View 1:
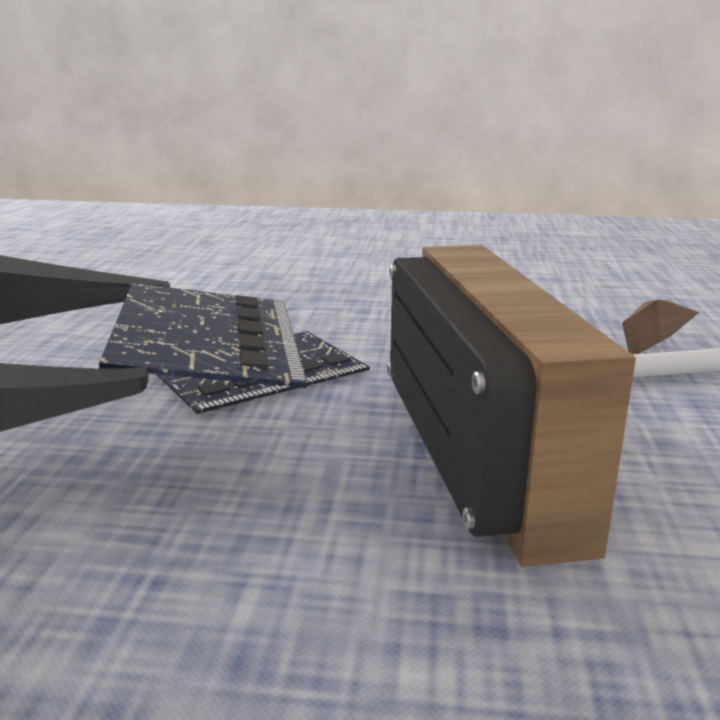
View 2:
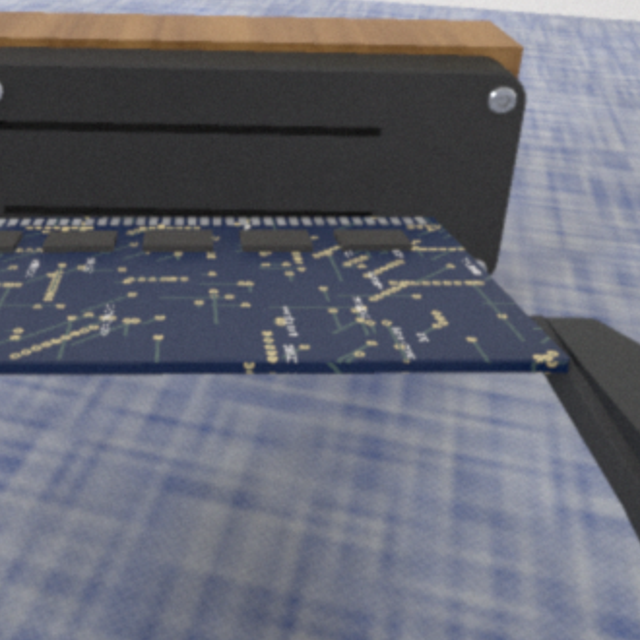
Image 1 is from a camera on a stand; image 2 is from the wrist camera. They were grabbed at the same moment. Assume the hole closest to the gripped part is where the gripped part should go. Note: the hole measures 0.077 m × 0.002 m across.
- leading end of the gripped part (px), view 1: x=293, y=338
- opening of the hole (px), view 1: x=419, y=327
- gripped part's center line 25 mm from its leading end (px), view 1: x=212, y=329
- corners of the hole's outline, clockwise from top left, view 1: x=395, y=291, x=452, y=369, x=451, y=376, x=395, y=296
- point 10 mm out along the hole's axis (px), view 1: x=389, y=329
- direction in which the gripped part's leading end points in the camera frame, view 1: [0.97, 0.10, 0.22]
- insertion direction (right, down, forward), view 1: [0.99, -0.06, 0.15]
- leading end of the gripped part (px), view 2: x=193, y=222
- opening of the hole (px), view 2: x=189, y=128
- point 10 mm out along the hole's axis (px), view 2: x=189, y=147
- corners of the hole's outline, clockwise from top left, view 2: x=3, y=120, x=375, y=127, x=374, y=136, x=3, y=130
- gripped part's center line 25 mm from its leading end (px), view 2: x=194, y=276
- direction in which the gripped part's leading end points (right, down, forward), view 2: [-0.01, -0.24, 0.97]
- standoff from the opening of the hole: 40.3 mm
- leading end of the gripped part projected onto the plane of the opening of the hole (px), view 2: x=193, y=133
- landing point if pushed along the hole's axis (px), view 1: x=420, y=331
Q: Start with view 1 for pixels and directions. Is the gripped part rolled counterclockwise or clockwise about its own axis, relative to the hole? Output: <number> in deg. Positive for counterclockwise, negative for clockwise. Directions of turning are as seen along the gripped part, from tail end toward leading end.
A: 1
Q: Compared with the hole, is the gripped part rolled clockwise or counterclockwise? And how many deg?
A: 1° counterclockwise
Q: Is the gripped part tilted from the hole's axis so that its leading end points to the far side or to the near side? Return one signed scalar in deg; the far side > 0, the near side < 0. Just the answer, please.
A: 4
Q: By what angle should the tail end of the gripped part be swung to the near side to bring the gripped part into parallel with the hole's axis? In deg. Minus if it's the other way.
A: -4
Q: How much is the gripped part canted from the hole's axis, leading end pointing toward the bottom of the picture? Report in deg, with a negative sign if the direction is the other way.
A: 9
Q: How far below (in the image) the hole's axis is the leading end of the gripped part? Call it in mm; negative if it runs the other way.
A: 1.2
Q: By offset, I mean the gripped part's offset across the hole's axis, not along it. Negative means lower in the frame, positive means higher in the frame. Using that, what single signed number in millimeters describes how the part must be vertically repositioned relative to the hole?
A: +1.2 mm
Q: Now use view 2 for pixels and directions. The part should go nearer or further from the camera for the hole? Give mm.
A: Nearer, 1.0 mm.
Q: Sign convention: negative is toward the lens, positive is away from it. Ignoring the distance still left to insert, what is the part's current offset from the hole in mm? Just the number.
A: 1.0
